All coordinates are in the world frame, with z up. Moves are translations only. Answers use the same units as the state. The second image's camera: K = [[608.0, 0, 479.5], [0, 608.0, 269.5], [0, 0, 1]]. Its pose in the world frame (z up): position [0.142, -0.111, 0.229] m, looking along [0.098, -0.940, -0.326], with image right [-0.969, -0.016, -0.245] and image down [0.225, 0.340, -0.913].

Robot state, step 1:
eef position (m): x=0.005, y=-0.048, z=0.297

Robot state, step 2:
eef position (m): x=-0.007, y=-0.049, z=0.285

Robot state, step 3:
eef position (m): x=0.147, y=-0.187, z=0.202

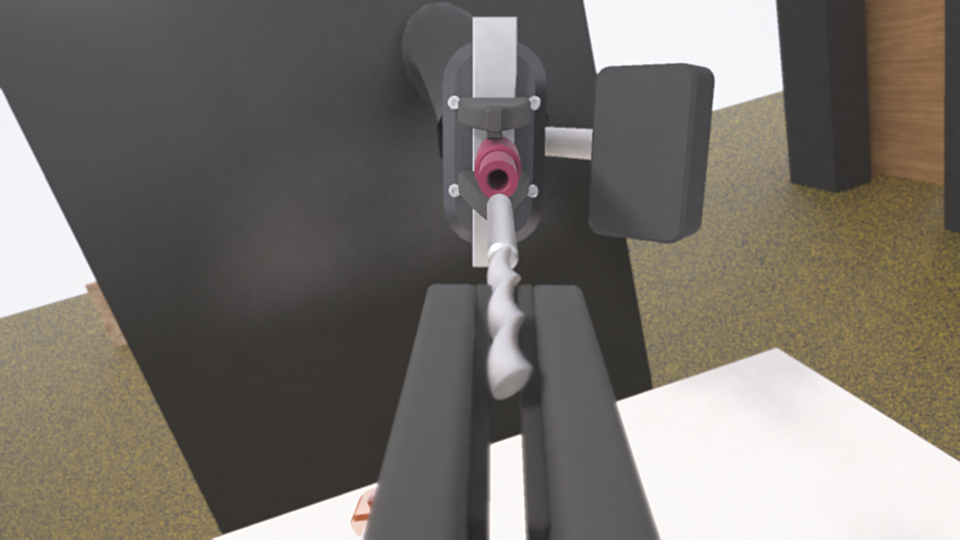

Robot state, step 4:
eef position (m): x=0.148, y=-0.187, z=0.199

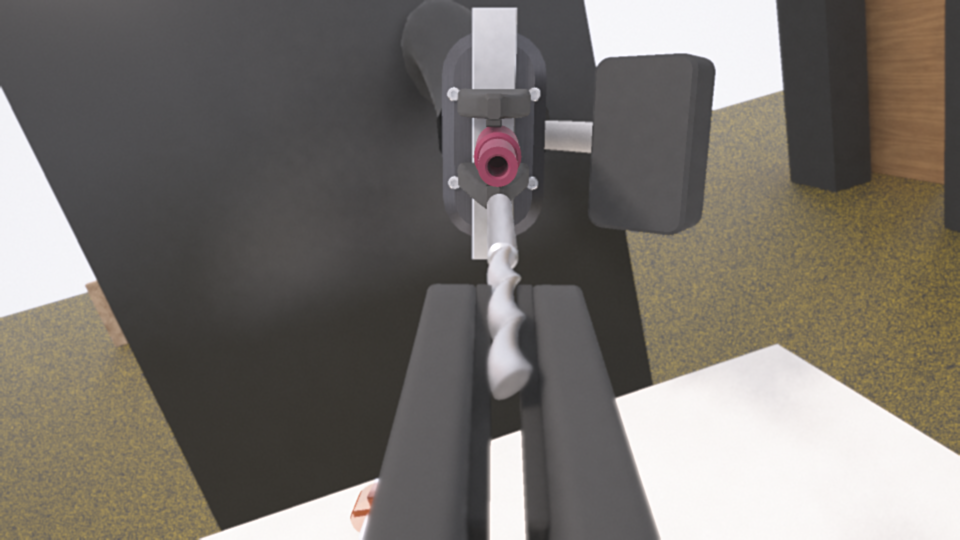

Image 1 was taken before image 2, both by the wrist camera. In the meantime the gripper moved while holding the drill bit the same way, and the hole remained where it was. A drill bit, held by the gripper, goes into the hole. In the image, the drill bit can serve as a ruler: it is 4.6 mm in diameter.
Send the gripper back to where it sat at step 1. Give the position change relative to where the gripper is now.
x=-0.143, y=0.139, z=0.098
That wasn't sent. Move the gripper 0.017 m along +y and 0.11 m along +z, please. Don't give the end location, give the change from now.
x=0.000, y=0.017, z=0.110
